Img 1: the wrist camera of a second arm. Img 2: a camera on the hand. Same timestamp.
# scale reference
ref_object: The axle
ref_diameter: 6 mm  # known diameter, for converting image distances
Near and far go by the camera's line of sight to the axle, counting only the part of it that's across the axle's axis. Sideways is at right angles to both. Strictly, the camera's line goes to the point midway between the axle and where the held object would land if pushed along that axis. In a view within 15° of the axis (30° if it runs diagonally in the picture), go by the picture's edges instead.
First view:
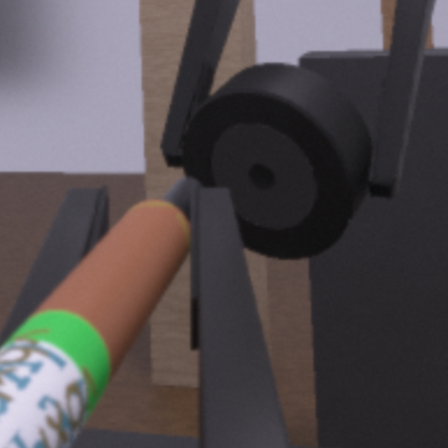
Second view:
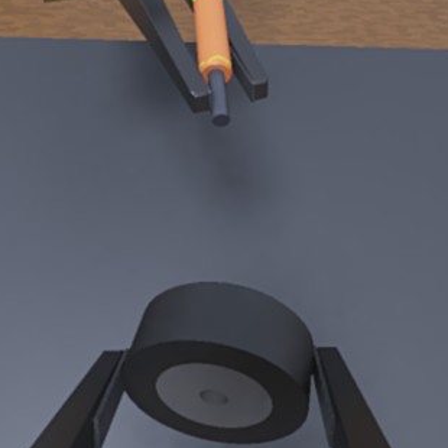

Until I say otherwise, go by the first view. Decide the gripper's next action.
Swing the grasped roller's tail end 7° left and 21° away from the camera, pivoting on its leading end. Move the grasped roller 11.0 mm left and 11.3 mm toward the camera. Then slide it straight on.
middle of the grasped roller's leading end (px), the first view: (261, 177)
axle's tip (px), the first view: (188, 193)
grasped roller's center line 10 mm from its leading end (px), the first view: (277, 158)
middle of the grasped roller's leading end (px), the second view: (227, 337)
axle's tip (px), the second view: (221, 120)
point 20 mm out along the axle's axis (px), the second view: (226, 169)
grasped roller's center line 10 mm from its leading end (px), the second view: (220, 370)
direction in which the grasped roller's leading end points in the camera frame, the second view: [0.15, -0.63, 0.76]
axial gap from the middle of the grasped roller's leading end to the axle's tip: 65.8 mm
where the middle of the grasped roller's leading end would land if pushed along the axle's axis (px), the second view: (210, 151)
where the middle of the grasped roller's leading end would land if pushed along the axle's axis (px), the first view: (208, 281)
